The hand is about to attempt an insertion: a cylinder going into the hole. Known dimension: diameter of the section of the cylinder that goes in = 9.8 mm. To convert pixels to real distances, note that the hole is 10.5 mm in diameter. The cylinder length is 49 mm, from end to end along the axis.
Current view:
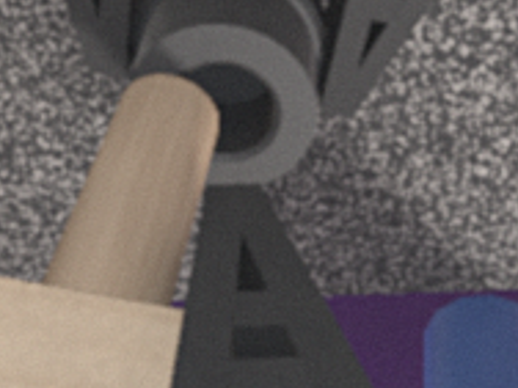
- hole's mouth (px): (223, 113)
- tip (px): (169, 117)
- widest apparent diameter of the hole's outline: 106 px
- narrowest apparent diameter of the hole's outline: 90 px
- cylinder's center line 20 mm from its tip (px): (120, 260)
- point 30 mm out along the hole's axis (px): (196, 329)
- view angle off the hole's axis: 31°
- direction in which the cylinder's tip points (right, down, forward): [0.04, -0.70, 0.72]
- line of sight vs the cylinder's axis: 38°

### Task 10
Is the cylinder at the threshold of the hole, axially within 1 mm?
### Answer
yes
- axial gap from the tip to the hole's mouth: 1 mm
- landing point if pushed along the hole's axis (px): (170, 113)

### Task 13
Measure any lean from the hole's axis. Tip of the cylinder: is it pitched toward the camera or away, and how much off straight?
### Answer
Toward, 5°

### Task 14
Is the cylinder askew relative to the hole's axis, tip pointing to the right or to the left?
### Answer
right

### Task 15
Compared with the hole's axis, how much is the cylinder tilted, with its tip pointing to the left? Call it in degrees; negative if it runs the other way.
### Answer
-4

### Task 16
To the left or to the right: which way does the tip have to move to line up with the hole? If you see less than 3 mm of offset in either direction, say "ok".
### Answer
right
